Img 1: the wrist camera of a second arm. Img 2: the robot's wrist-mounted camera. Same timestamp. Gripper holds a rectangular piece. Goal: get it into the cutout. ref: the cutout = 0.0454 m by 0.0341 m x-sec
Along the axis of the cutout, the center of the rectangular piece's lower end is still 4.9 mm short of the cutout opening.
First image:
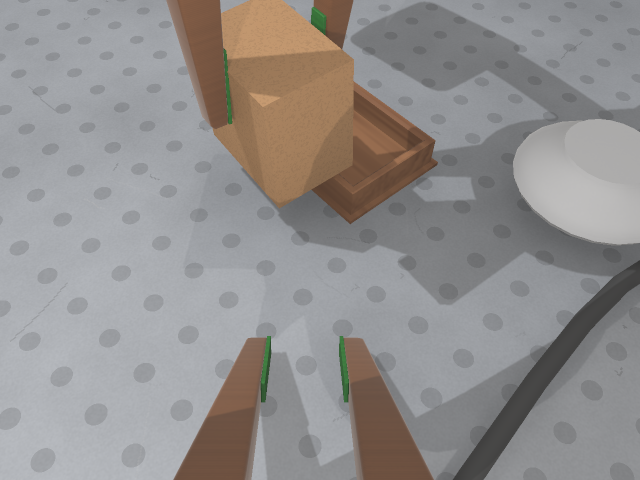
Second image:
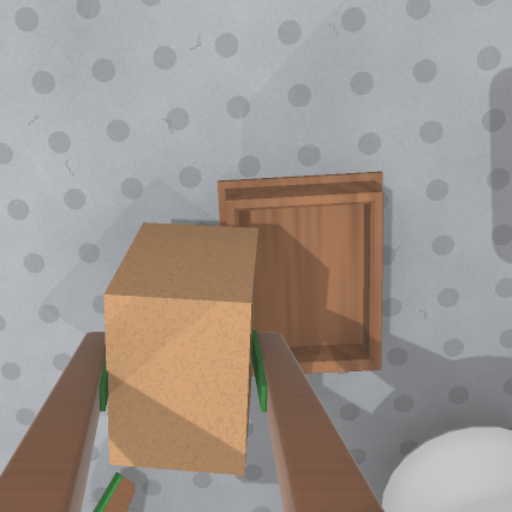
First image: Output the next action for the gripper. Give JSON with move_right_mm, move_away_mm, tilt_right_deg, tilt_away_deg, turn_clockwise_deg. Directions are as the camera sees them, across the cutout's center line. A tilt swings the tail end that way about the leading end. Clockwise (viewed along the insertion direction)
{"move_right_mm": 22.2, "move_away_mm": 17.8, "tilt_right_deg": 3, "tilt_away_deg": 3, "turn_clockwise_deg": -5}
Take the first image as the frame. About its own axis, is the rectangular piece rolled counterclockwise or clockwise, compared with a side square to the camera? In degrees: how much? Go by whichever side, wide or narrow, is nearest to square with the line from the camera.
counterclockwise, 28 degrees
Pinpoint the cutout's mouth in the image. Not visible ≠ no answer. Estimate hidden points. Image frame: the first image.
(345, 126)
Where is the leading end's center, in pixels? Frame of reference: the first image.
(281, 149)
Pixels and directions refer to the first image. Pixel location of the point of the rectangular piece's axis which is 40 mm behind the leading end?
(268, 51)
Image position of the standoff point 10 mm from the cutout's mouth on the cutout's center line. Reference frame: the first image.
(347, 104)
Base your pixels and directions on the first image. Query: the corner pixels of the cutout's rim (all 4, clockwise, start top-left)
(270, 113), (338, 77), (423, 138), (353, 183)
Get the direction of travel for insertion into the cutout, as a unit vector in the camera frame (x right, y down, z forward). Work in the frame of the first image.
[-0.02, 0.60, 0.80]
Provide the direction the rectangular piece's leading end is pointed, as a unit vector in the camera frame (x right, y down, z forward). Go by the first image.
[0.04, 0.56, 0.83]
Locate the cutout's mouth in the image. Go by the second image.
(306, 289)
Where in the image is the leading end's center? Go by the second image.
(199, 298)
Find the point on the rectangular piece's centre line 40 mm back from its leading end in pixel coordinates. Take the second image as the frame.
(178, 381)
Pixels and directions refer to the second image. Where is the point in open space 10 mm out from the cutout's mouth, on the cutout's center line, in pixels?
(310, 305)
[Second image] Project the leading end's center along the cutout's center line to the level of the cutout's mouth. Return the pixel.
(199, 290)
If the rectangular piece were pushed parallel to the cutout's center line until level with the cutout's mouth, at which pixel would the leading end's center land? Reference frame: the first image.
(282, 159)
